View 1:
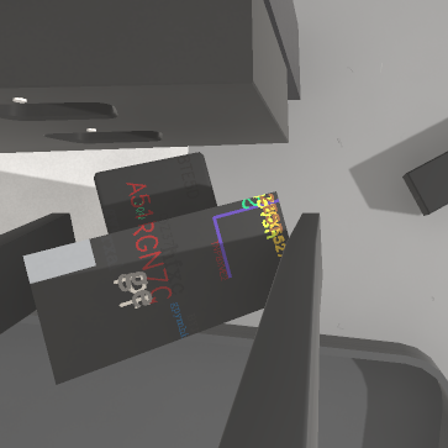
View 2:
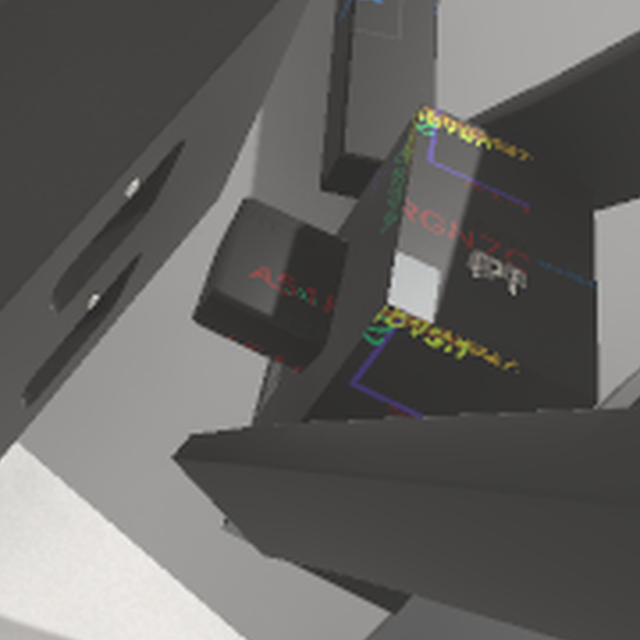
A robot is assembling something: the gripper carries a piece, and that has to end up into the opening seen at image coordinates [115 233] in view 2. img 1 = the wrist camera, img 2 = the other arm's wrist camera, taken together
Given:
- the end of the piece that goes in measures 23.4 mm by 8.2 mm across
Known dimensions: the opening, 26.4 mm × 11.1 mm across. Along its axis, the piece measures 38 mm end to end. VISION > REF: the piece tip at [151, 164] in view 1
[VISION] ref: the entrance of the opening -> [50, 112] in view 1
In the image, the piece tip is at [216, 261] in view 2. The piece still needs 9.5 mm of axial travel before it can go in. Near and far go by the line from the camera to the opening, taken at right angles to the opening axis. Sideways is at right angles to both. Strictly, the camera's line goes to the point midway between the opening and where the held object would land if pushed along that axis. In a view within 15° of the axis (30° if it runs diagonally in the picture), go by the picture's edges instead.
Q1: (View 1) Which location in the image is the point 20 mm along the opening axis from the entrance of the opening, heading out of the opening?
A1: [46, 207]

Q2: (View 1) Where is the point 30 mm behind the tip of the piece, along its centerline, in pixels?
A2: [183, 284]

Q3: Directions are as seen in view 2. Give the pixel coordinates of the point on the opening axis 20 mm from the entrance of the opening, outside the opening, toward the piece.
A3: [261, 329]

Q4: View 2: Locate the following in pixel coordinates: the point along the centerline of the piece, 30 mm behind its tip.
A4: [434, 364]

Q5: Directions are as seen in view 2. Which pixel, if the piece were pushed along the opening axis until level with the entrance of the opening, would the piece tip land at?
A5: [155, 222]

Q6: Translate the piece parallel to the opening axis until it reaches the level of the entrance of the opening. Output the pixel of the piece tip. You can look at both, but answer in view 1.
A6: [151, 125]

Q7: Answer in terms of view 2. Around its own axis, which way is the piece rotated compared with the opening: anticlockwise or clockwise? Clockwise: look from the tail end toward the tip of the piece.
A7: Clockwise

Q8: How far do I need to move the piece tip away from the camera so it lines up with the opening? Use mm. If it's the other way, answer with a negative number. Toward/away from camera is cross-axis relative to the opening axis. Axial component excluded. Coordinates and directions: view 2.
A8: -20

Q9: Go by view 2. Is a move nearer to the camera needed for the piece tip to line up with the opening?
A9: Yes

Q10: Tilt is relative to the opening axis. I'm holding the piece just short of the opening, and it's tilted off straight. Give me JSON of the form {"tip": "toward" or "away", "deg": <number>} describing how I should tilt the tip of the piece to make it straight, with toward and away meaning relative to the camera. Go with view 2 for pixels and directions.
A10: {"tip": "away", "deg": 11.2}

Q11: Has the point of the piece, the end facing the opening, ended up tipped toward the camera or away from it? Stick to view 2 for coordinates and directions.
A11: Toward the camera

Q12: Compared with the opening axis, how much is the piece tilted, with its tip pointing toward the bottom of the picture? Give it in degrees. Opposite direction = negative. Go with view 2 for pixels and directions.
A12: 7.8

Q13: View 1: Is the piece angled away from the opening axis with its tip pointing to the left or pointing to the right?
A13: Left
